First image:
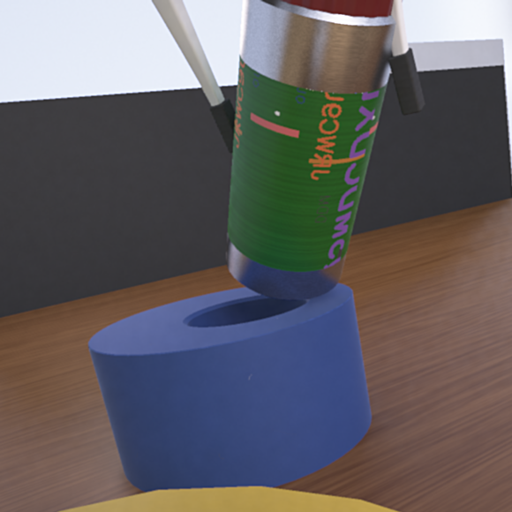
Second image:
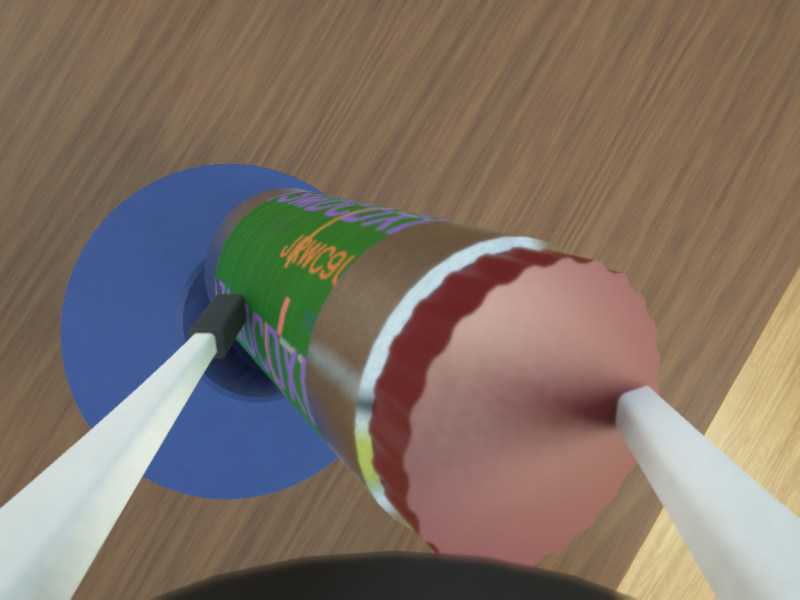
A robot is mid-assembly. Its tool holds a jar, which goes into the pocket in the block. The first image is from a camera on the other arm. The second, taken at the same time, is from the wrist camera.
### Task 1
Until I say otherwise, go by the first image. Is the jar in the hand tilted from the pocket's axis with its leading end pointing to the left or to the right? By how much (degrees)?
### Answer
14° left

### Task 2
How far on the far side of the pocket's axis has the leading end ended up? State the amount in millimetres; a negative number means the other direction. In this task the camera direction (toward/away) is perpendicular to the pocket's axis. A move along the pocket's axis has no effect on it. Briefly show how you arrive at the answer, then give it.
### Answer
The first image: leading end at [284, 265], pocket at [247, 308]
The second image: leading end at [286, 269], pocket at [258, 320]
Let g be the gap along the axis, d the offset away from the first image's camera, and s the offset to the right in the first image
s ≈ 23.6 mm
In the first image it looks 18.6 mm out along the axis: 0.98 g + 0.19 d - 0.01 s = 18.6
In the second image it looks -18.7 mm across the axis (down is positive): -0.85 d - 0.53 s = -18.7
Solving: g = 17.8 mm, d = 7.3 mm
Answer: 7.3

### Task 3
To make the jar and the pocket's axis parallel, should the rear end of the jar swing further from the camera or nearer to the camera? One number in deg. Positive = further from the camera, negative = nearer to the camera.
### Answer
30
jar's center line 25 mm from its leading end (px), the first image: [290, 225]
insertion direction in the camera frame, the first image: [0.16, 0.95, 0.26]
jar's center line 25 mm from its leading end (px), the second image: [310, 283]
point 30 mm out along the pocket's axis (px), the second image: [238, 321]
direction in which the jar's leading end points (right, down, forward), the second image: [-0.48, -0.23, 0.84]
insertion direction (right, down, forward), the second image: [0.00, 0.02, 1.00]
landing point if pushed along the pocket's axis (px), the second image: [294, 273]
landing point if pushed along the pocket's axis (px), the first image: [290, 297]
